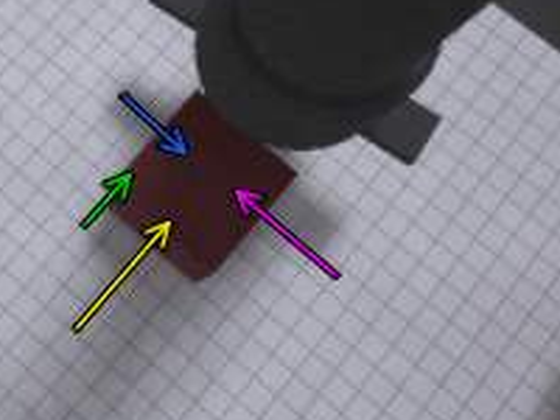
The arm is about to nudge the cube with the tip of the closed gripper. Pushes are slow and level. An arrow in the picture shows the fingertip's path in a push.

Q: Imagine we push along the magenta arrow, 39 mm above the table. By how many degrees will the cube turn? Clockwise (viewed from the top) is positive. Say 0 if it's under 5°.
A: -11
